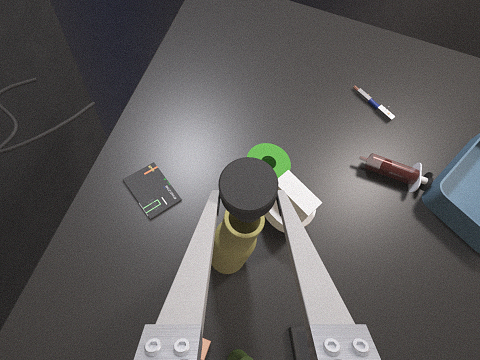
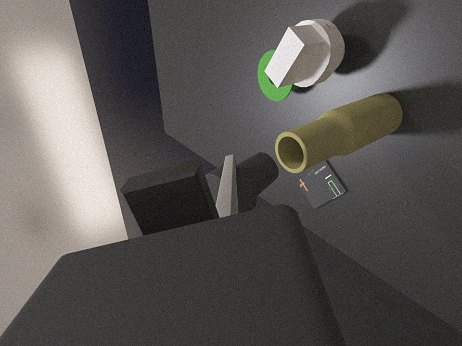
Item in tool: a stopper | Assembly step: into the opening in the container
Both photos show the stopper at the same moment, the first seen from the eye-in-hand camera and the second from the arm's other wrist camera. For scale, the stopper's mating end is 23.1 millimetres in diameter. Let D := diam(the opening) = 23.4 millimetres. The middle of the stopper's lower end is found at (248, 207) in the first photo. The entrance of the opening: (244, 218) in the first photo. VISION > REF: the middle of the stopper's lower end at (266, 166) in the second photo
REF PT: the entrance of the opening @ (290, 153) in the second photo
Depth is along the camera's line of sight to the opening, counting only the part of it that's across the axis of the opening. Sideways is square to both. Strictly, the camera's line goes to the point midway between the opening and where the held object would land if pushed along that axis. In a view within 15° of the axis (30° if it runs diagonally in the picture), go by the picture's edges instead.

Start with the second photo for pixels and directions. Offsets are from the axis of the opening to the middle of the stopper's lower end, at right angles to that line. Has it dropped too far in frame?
Yes
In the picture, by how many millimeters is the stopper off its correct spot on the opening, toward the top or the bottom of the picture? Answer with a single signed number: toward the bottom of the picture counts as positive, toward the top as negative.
+2 mm
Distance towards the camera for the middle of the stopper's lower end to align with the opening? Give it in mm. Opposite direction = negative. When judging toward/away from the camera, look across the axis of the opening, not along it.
0
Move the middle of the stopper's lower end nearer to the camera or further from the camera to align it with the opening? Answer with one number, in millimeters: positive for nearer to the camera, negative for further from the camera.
0
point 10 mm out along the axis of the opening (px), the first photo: (246, 213)
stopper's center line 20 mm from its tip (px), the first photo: (248, 196)
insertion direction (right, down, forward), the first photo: [-0.14, 0.44, 0.88]
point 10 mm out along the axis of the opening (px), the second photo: (279, 157)
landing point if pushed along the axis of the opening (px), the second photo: (291, 155)
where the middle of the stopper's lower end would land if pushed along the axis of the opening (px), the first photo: (242, 219)
